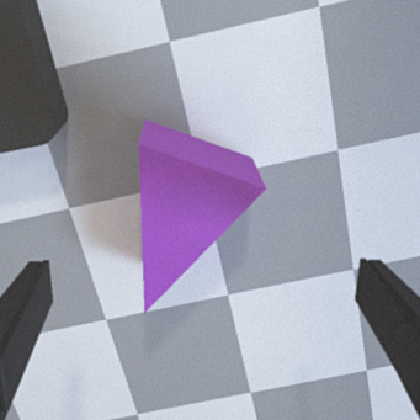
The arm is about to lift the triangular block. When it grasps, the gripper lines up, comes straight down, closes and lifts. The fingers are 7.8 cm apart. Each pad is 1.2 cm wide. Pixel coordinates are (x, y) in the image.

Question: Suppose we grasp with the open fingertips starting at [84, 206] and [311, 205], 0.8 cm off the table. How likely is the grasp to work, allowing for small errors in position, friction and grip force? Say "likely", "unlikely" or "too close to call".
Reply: likely
